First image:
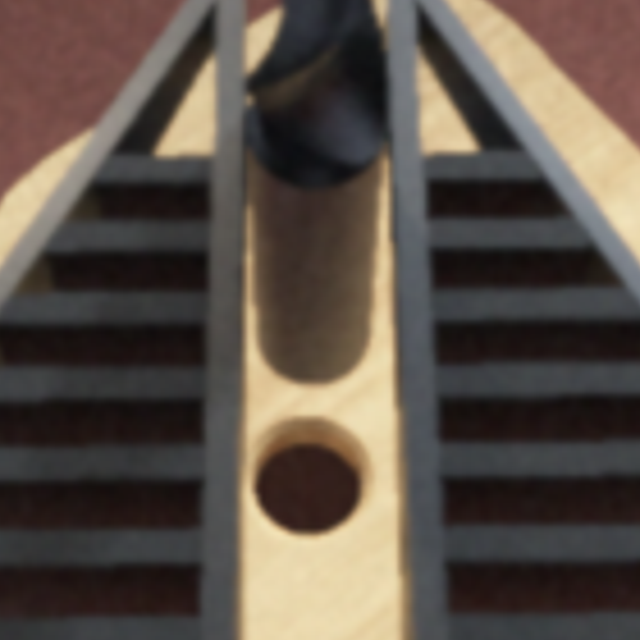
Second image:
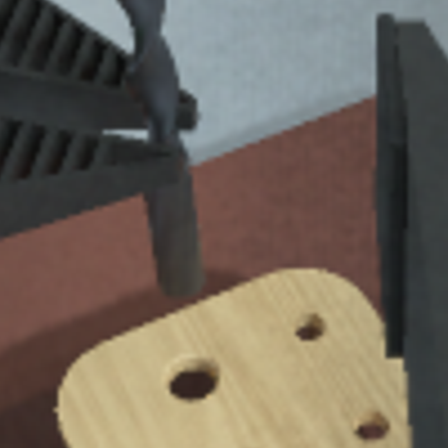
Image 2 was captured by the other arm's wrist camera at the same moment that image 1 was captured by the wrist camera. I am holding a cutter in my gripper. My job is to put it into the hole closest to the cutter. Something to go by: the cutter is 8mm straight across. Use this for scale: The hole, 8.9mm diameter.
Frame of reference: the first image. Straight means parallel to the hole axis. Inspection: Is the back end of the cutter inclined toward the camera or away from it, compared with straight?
The back end is inclined 2.5° toward the camera.
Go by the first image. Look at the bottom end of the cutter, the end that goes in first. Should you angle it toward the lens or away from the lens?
toward
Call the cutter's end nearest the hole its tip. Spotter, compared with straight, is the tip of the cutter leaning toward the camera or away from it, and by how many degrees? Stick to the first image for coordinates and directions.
Away from the camera, 2.5°
